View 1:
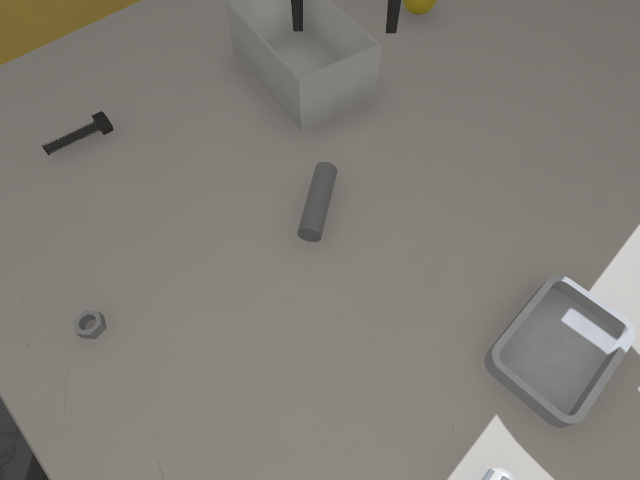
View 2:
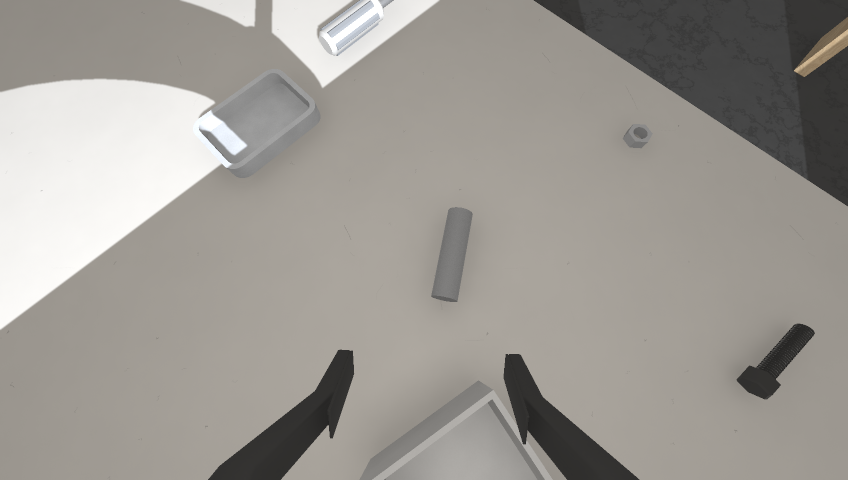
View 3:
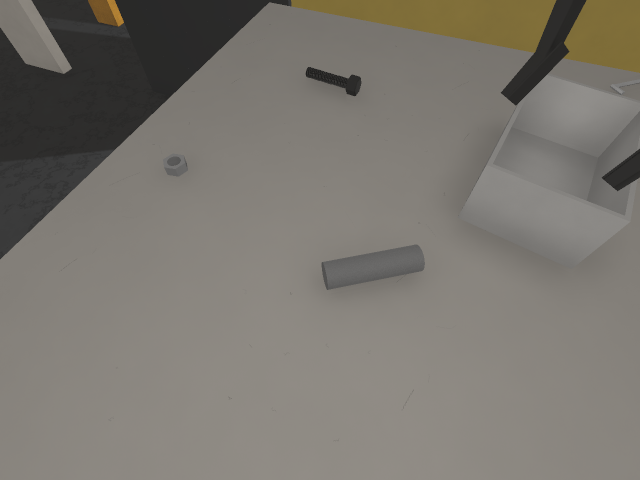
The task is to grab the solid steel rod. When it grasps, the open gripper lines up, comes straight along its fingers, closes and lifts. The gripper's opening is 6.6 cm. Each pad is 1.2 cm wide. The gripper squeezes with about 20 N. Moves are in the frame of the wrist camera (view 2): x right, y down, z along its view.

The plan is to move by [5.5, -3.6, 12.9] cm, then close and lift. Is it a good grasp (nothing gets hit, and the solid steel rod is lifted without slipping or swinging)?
No.
